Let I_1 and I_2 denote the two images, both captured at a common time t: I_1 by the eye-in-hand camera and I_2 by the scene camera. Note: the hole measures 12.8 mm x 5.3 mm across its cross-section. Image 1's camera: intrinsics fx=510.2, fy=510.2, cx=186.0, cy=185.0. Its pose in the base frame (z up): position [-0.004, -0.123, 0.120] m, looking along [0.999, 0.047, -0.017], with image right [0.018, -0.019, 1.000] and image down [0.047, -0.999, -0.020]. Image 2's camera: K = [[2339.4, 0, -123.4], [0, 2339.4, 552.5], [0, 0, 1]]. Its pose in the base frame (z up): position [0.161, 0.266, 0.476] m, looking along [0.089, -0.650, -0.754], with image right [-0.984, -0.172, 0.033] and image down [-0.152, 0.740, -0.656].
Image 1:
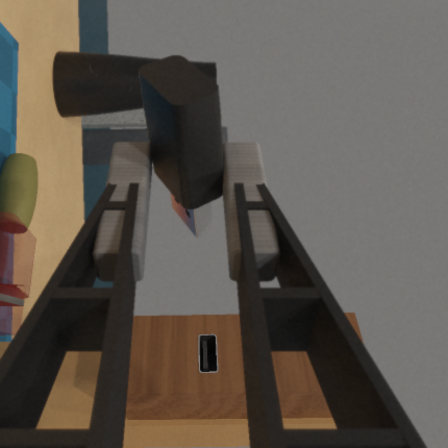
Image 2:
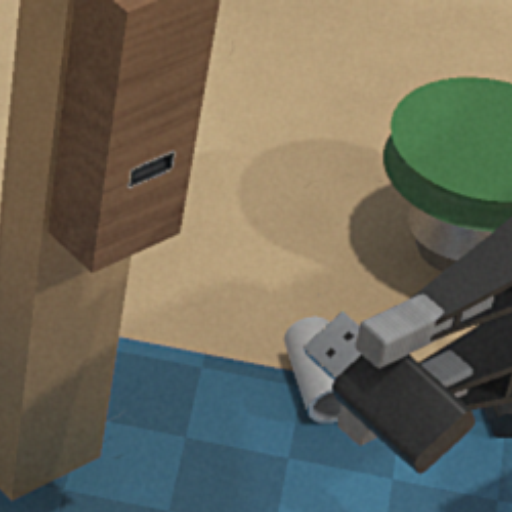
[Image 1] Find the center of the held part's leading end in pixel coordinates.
x=192, y=219

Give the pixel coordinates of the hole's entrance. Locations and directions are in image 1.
x=208, y=353

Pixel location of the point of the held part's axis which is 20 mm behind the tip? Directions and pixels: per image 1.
x=185, y=154

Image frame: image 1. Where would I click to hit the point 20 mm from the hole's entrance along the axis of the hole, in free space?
x=208, y=316

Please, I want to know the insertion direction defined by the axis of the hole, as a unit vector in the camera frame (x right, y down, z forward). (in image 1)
[0.03, 0.75, 0.66]

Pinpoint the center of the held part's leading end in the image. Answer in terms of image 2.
x=323, y=332

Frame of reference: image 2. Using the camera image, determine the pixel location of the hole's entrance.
x=151, y=169

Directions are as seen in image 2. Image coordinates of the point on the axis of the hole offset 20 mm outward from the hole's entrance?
x=205, y=217

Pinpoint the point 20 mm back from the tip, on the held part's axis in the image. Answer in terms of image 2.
x=386, y=389

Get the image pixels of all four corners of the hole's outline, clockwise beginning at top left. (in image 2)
x=131, y=169, x=174, y=151, x=171, y=168, x=128, y=187

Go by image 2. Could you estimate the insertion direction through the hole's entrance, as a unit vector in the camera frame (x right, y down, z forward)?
[-0.56, -0.64, 0.53]

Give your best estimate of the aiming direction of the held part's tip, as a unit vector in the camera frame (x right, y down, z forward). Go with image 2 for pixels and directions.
[-0.59, -0.66, 0.47]

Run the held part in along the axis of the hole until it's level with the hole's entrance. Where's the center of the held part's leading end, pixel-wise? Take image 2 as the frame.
x=153, y=180

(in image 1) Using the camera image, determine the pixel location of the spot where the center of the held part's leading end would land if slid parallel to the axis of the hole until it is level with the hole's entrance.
x=195, y=356

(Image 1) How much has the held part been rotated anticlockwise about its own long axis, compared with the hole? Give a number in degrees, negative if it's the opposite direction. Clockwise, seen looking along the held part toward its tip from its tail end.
30

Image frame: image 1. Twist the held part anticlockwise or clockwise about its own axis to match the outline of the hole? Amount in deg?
30 degrees clockwise

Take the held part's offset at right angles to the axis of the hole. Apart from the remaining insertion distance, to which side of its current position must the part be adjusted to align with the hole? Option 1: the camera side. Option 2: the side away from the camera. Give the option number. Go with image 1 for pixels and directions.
2

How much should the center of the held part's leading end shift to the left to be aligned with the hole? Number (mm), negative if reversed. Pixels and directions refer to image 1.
-3.8

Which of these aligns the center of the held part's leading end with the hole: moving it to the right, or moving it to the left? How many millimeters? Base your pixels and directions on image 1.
3.8 mm right

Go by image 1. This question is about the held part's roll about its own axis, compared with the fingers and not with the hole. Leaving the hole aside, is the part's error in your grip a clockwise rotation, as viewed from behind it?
No

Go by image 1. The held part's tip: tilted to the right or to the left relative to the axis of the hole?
Right

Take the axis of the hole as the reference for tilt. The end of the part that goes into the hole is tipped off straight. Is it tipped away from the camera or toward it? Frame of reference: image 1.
away

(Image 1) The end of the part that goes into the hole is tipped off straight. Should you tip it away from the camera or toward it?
toward
